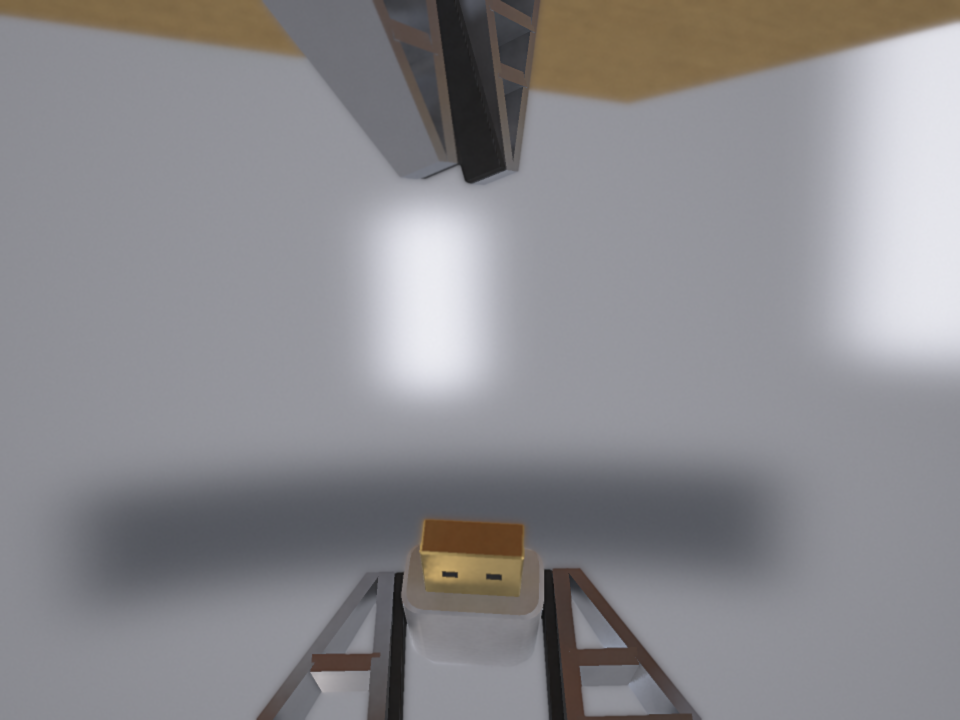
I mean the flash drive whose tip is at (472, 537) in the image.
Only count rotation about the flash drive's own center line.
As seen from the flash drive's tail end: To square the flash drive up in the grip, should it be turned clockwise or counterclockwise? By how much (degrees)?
5° clockwise

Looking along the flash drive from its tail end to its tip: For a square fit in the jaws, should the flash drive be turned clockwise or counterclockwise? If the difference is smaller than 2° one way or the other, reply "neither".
clockwise
